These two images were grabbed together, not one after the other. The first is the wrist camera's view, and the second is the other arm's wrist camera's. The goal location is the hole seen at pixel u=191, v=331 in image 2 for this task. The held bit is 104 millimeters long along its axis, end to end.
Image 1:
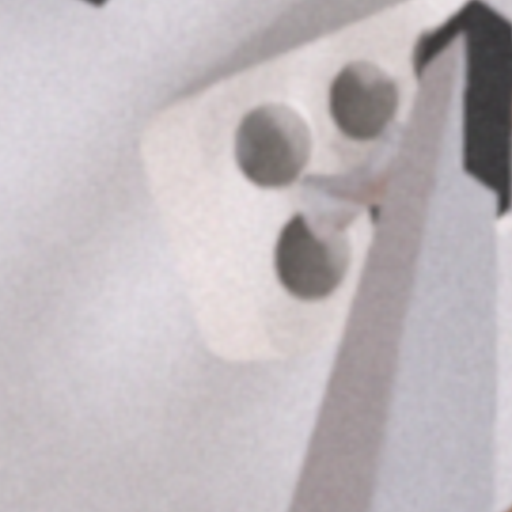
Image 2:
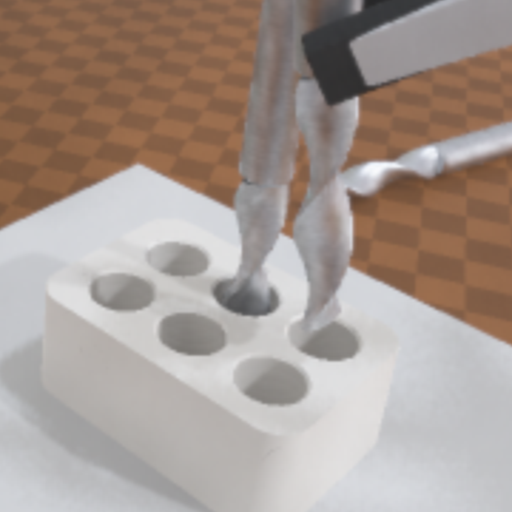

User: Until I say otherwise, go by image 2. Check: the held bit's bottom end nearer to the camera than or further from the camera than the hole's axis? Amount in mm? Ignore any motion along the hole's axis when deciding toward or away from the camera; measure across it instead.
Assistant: nearer, 0.7 mm

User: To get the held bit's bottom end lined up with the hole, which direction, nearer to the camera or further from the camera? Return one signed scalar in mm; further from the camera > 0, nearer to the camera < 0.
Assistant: 0.7

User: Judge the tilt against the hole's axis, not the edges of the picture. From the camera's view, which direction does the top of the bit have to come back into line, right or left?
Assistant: Right

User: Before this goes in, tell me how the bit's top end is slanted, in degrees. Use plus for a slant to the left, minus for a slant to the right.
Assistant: +8°

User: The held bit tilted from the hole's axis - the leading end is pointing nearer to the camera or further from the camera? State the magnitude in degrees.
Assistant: further, 4 degrees

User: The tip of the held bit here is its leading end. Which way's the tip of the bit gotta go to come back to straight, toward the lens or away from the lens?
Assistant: Toward
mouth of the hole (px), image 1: (366, 99)
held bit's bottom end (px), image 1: (315, 208)
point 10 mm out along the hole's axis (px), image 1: (391, 90)
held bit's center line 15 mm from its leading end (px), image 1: (357, 183)
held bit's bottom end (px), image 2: (320, 317)
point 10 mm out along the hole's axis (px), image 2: (196, 293)
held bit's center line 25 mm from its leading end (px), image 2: (323, 217)
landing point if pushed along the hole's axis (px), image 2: (312, 357)
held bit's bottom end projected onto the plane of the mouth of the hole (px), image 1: (288, 214)

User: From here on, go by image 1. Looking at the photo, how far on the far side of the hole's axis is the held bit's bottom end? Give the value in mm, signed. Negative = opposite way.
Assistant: -20.7
